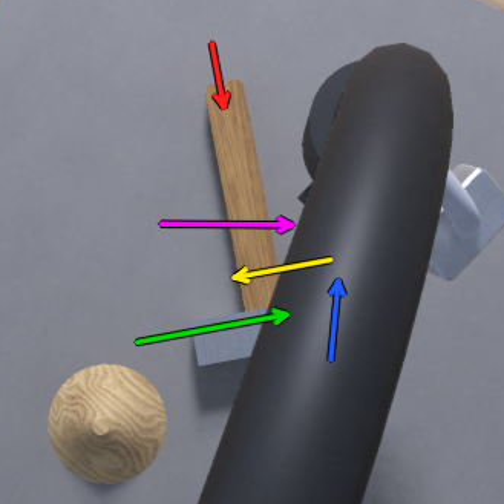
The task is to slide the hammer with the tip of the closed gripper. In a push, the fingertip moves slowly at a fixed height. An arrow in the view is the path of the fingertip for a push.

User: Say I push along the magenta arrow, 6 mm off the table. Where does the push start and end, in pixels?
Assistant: From (161, 223) to (291, 225)

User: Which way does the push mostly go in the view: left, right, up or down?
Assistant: right

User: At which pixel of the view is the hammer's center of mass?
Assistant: (261, 320)

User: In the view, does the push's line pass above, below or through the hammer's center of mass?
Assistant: Above it

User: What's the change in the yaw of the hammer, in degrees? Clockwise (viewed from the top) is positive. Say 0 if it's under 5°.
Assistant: 36
